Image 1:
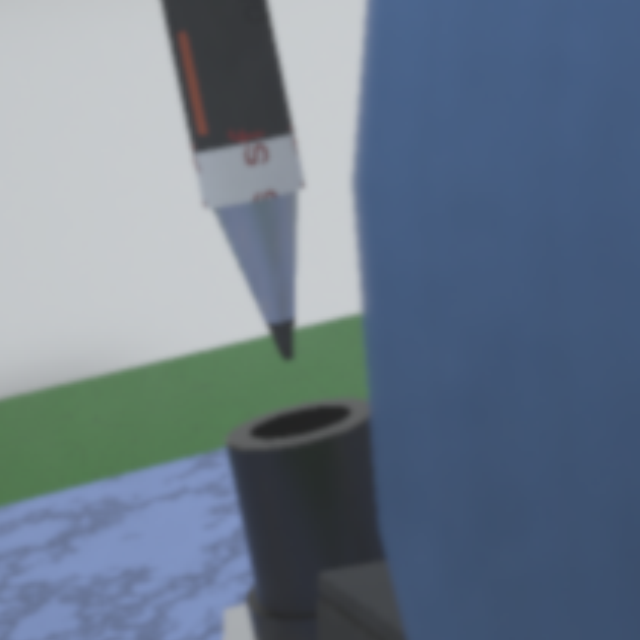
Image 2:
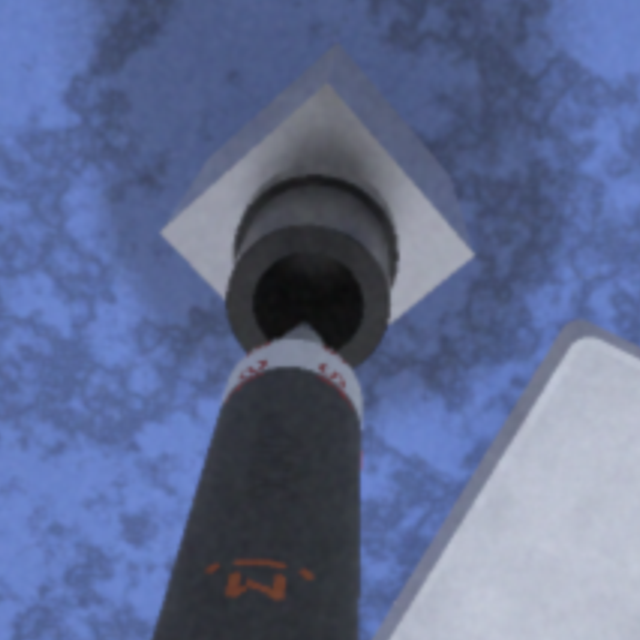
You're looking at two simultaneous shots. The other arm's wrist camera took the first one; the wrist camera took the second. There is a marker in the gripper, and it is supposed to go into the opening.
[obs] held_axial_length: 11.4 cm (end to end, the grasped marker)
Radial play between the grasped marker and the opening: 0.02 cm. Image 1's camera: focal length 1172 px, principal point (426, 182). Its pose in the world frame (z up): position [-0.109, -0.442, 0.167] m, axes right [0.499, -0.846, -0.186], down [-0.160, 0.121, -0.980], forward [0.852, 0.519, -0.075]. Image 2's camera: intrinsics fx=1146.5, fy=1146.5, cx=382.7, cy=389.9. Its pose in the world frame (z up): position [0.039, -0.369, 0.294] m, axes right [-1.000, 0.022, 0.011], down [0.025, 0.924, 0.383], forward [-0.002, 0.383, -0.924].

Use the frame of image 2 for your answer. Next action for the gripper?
It's lined up and straight, so slide it straight in.
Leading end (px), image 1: (288, 359)
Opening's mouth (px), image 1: (300, 421)
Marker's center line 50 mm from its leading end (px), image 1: (231, 82)
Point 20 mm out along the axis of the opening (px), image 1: (278, 312)
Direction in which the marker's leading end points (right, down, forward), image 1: [0.19, 0.98, 0.07]
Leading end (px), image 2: (304, 328)
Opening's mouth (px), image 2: (308, 305)
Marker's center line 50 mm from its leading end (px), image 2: (282, 473)
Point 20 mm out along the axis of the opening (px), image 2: (301, 347)
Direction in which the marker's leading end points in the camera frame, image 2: [-0.01, -0.39, 0.92]
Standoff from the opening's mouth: 11.4 mm
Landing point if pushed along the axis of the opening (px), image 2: (308, 305)
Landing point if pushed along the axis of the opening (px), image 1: (300, 421)
